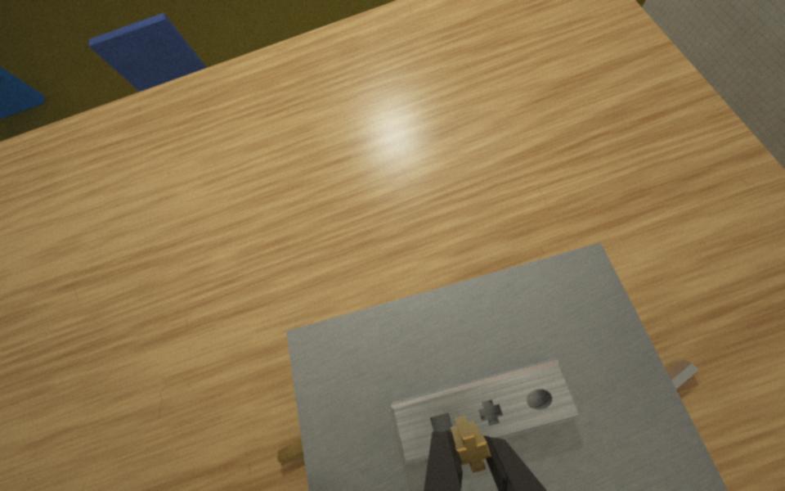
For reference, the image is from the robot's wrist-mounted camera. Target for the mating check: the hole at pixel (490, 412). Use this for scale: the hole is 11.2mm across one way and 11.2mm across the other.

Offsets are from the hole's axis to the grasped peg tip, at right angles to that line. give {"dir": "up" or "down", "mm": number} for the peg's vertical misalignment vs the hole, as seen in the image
{"dir": "down", "mm": 2.7}
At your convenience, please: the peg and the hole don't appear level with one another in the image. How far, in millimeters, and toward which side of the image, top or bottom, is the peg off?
Toward the bottom, 2.7 mm
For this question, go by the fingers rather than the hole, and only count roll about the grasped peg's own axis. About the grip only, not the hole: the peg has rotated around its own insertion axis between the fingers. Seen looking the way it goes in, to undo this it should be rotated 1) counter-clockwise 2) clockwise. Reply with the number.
2
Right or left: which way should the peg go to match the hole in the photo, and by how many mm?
Right, 16.1 mm
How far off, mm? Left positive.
16.1 mm
